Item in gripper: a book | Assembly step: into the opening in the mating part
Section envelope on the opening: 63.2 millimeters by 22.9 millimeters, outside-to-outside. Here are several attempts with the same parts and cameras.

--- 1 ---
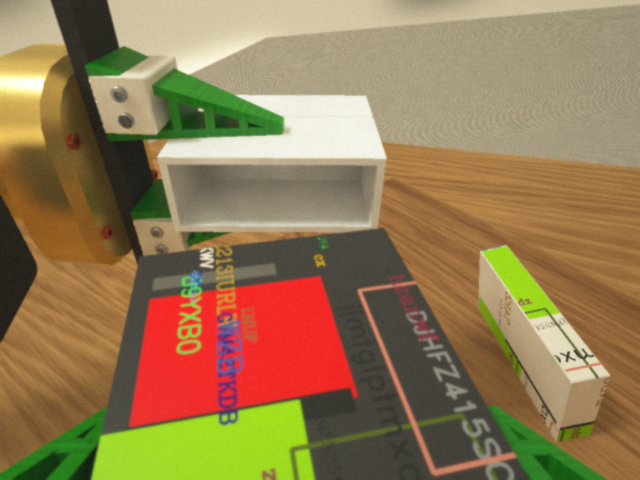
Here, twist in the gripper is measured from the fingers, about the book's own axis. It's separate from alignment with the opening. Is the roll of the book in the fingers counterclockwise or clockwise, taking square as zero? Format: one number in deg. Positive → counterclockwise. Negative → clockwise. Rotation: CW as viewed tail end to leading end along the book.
0.0
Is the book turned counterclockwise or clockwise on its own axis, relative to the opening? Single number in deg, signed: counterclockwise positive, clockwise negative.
0.0
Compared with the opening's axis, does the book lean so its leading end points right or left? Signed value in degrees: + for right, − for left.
-11.2

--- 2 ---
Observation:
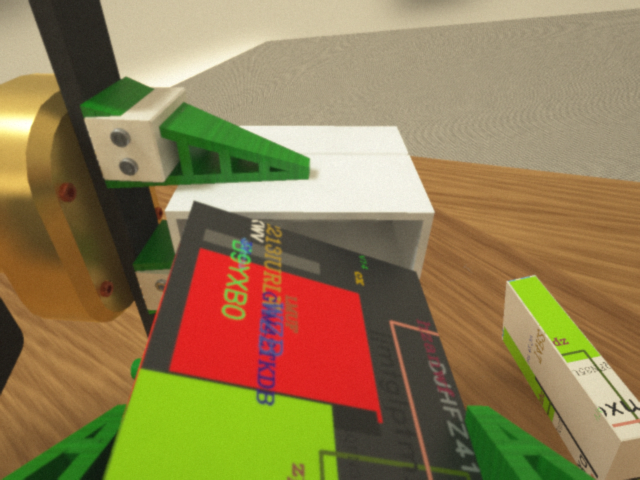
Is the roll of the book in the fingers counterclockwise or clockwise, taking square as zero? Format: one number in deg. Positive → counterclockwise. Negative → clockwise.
-24.2
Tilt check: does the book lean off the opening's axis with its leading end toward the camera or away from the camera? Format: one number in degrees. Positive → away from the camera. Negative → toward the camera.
-2.3
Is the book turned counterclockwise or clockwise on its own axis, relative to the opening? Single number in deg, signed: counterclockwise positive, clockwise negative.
-24.2
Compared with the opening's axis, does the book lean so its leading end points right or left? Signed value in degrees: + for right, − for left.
-2.8

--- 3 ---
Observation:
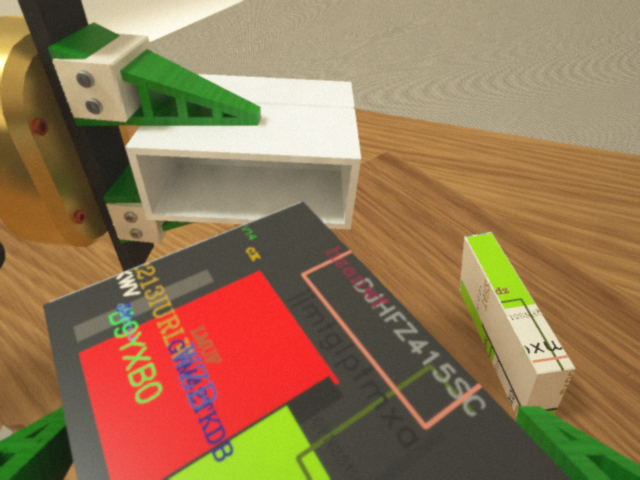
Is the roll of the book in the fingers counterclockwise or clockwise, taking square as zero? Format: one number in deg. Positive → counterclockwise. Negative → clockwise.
-0.6
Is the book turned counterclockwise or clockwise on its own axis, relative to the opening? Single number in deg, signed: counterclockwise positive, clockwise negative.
2.2
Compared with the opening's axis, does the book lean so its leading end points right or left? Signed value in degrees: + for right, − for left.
-32.7

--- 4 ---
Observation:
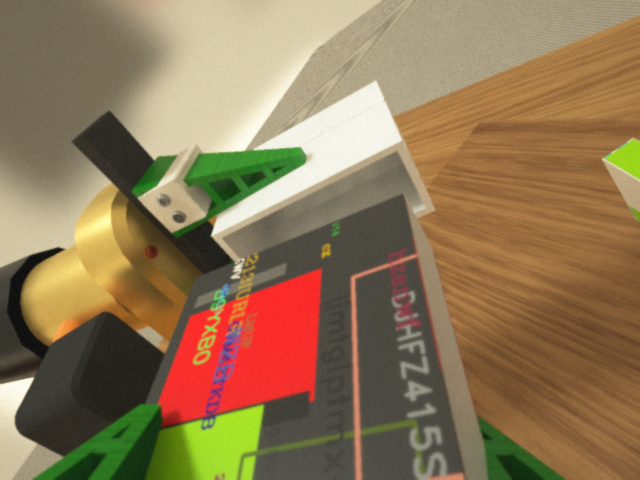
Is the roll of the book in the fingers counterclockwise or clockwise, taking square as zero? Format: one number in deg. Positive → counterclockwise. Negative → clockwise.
30.1
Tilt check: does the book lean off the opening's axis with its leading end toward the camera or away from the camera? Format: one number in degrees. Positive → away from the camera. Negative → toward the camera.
-1.9
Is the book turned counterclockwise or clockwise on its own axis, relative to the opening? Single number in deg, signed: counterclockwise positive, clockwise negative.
-0.5
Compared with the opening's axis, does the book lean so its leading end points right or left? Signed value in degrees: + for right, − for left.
3.5

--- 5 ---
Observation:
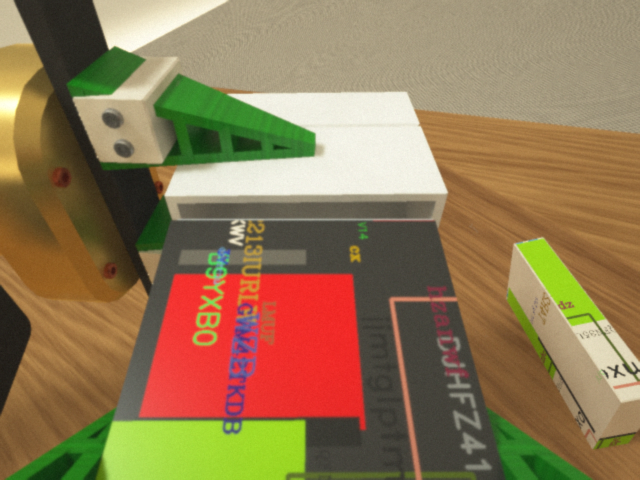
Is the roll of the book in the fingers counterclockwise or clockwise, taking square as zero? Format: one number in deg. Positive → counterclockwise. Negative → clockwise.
0.0
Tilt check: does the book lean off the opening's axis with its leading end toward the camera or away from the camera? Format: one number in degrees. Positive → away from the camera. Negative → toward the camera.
-7.1
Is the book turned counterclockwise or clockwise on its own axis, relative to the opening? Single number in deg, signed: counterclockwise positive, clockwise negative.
-0.9
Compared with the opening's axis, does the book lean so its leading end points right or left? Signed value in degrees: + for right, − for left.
-0.3

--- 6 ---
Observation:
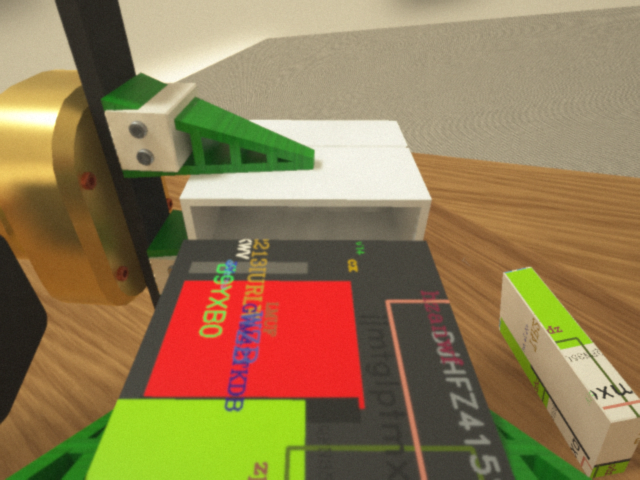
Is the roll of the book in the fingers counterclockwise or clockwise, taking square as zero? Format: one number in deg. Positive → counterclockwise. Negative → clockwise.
0.0
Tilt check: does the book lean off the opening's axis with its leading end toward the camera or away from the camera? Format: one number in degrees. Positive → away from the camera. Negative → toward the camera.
0.0
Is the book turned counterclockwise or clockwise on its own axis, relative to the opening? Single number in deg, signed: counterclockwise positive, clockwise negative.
0.0
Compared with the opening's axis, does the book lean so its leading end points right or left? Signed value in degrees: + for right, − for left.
0.0

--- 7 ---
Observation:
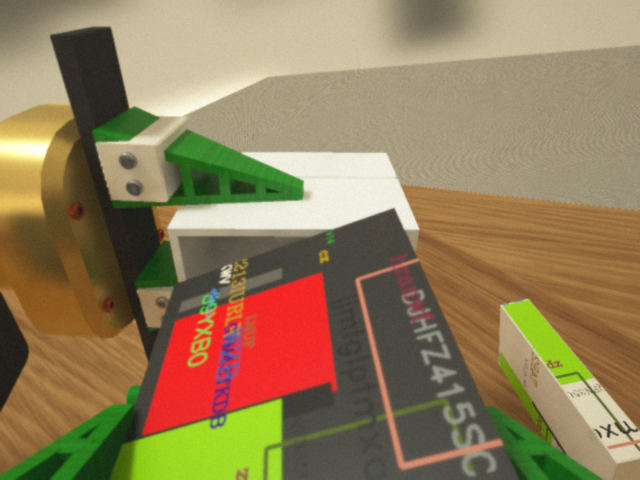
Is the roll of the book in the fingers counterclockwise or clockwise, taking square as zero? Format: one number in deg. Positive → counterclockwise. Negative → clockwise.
21.2
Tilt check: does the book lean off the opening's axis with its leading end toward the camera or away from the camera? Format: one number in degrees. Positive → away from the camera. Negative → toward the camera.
-1.5
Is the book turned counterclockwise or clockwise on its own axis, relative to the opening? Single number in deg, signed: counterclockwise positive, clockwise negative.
21.3
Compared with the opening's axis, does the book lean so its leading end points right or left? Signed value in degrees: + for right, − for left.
-3.5

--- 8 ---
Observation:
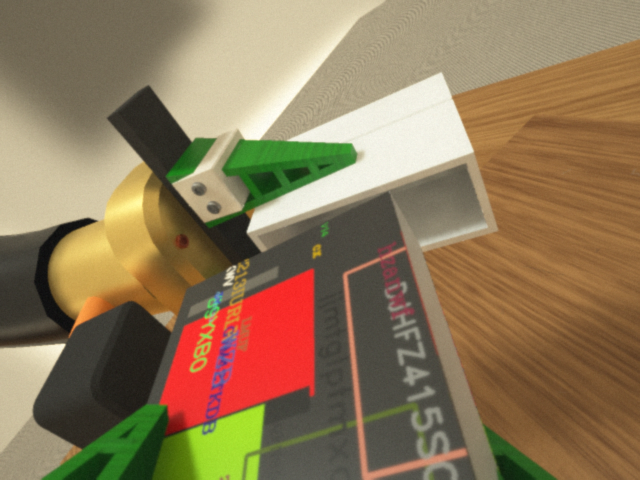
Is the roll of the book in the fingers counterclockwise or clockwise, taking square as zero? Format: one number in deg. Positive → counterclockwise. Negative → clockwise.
31.4
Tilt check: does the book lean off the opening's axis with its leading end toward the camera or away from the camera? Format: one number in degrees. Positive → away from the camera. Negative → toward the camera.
3.9
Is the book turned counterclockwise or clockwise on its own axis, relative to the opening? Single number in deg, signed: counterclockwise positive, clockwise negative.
3.4
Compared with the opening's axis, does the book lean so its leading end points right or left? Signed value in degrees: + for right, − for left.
-5.9
